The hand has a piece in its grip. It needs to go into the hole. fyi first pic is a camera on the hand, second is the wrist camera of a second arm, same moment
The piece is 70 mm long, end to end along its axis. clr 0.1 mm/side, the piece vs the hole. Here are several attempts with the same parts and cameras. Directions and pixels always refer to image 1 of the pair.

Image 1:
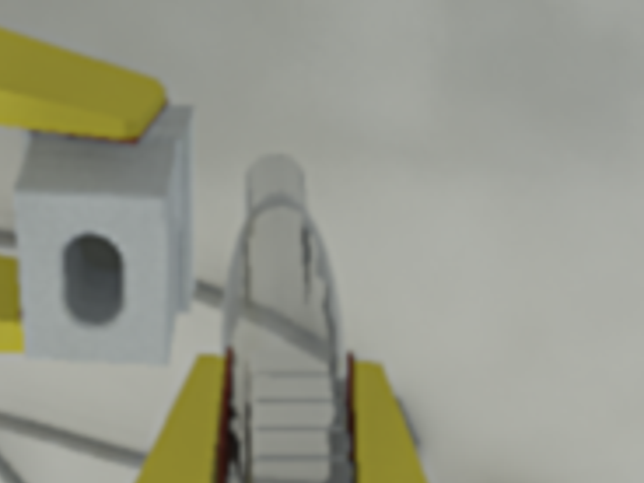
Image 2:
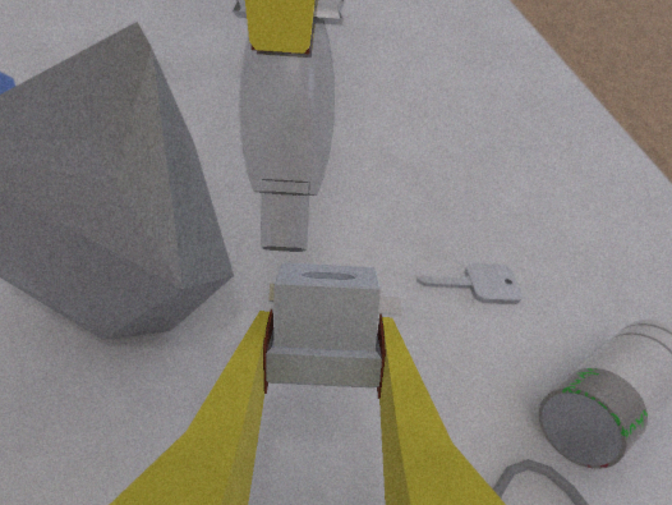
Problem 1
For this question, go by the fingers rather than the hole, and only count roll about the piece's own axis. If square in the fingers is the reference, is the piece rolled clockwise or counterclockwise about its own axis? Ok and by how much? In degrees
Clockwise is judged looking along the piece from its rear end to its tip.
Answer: 0 degrees
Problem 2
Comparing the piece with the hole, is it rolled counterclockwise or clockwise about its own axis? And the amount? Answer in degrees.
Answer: 0 degrees
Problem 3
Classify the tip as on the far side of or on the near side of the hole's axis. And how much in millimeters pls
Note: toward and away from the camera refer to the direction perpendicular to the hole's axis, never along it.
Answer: 15 mm to the near side
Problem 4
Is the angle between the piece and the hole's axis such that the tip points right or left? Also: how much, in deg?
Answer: 3 degrees left
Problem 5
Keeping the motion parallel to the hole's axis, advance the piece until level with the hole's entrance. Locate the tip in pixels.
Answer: (273, 199)
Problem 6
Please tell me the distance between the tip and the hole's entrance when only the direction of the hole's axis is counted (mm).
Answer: 0

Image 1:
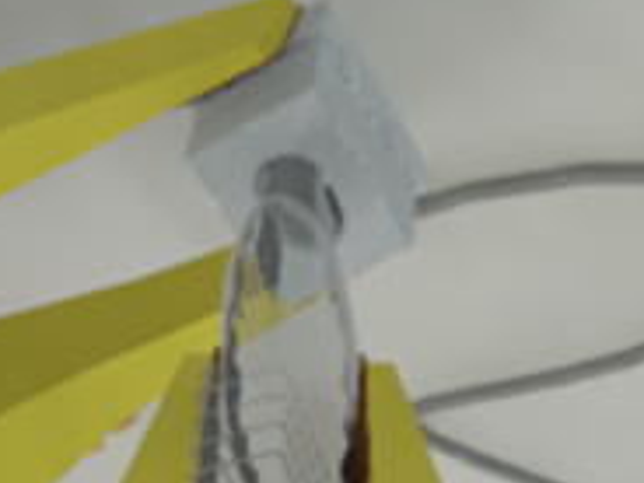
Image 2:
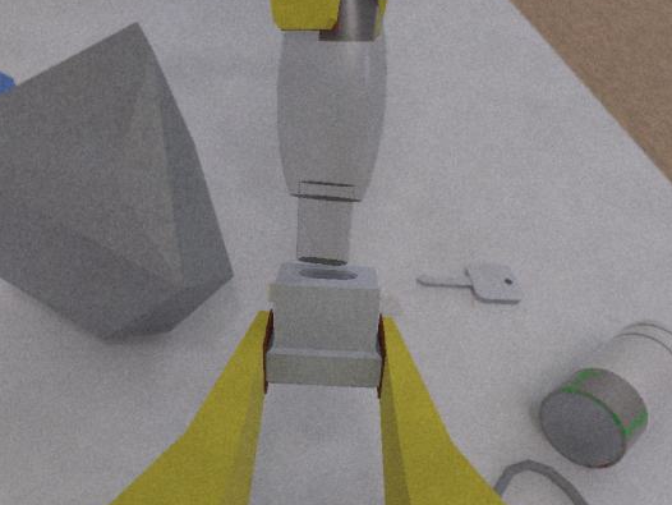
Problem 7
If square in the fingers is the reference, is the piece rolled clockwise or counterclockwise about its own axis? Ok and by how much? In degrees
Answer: 21 degrees counterclockwise
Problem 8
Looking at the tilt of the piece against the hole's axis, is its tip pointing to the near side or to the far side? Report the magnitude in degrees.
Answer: 1 degree to the far side
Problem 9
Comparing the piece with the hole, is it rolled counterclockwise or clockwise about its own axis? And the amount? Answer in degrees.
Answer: 13 degrees clockwise
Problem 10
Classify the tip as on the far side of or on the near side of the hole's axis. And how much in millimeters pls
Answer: 2 mm to the near side
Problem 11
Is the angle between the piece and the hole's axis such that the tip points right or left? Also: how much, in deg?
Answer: 2 degrees left
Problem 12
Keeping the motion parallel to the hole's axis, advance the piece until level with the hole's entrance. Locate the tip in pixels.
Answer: (299, 191)
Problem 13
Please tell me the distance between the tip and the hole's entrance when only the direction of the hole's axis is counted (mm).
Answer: 3

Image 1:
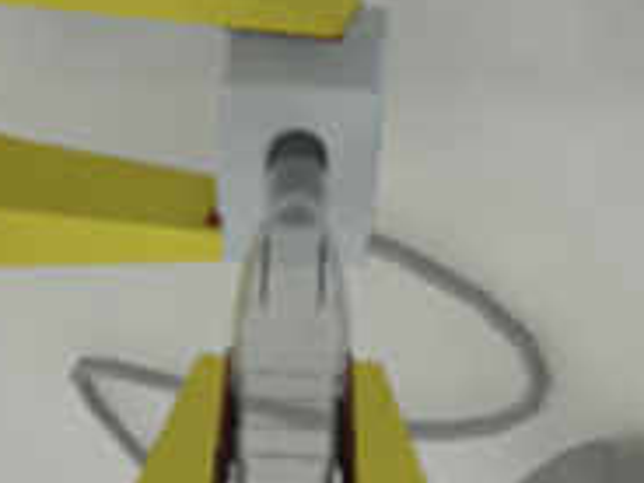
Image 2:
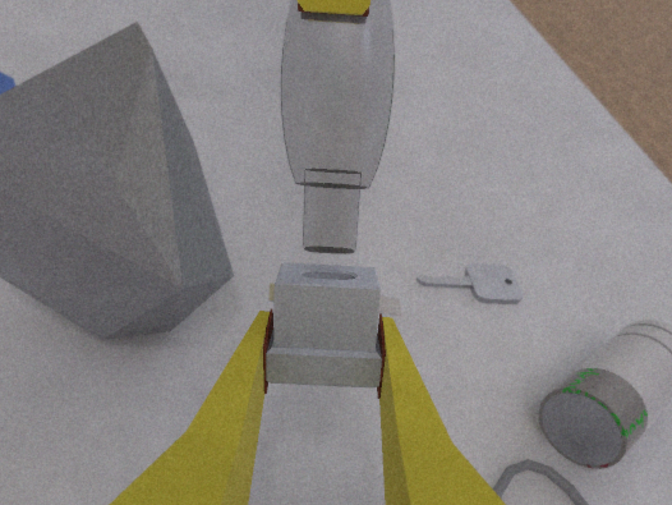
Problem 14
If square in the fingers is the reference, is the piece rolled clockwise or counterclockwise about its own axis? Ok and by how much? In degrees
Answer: 0 degrees
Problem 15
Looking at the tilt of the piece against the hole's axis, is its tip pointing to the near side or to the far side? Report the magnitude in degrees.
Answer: 0 degrees
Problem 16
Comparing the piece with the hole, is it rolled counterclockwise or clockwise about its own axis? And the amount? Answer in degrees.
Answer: 0 degrees
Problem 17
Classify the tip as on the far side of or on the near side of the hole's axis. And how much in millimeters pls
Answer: 0 mm
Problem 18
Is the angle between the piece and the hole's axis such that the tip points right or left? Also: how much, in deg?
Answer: 0 degrees
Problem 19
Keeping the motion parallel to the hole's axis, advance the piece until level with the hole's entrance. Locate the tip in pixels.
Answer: (297, 180)
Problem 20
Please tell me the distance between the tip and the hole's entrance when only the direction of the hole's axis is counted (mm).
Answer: 6

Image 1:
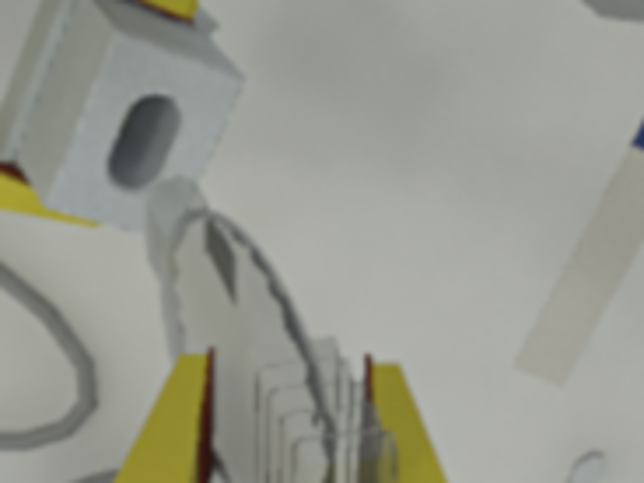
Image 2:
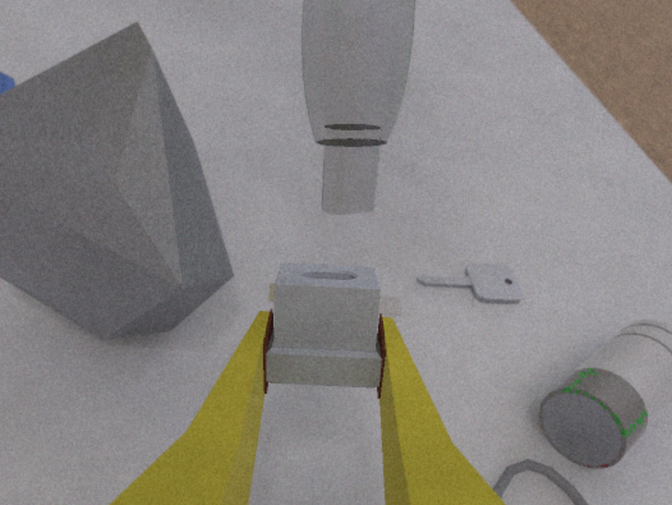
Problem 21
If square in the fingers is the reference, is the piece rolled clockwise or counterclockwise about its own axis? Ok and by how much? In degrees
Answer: 1 degree counterclockwise
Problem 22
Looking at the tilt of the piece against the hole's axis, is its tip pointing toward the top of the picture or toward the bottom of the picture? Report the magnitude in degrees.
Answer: 3 degrees down
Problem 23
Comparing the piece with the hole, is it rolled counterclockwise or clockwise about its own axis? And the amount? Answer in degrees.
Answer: 25 degrees counterclockwise
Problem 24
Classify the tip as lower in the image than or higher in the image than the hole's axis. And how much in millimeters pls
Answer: 3 mm lower
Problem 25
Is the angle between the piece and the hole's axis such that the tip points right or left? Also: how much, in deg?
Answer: 6 degrees right
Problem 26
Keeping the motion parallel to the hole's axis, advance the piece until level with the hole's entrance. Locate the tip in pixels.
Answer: (137, 172)
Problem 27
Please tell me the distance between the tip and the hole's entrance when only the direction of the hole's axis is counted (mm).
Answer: 15

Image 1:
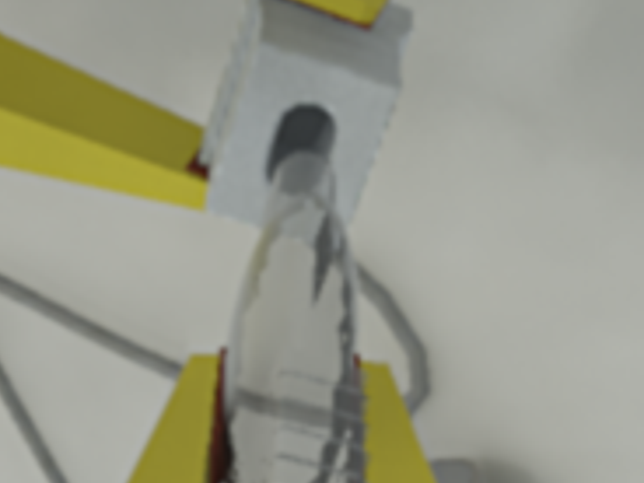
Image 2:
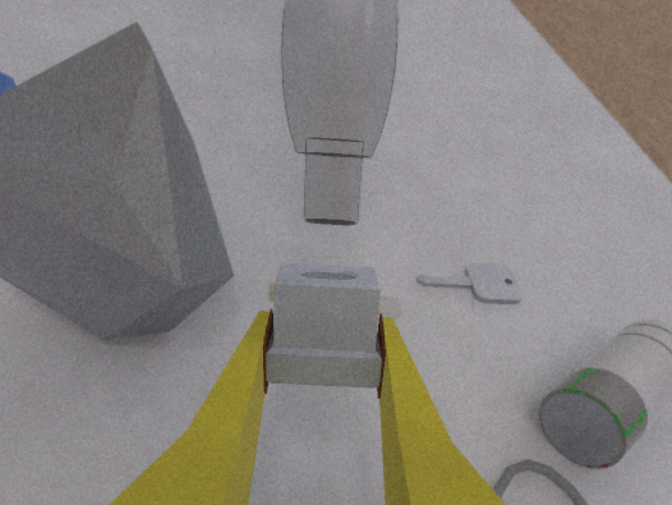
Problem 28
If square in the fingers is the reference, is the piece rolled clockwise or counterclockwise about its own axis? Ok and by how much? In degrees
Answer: 15 degrees clockwise
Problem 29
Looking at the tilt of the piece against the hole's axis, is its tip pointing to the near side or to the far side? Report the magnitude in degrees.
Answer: 0 degrees
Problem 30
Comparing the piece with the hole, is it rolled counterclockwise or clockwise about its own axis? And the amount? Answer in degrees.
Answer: 0 degrees
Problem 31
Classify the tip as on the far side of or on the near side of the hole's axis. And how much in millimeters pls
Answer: 0 mm
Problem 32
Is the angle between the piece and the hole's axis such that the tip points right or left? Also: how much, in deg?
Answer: 0 degrees
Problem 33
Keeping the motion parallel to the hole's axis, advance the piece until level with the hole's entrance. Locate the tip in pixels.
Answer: (300, 152)
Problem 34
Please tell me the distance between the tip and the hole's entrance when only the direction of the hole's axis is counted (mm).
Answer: 12
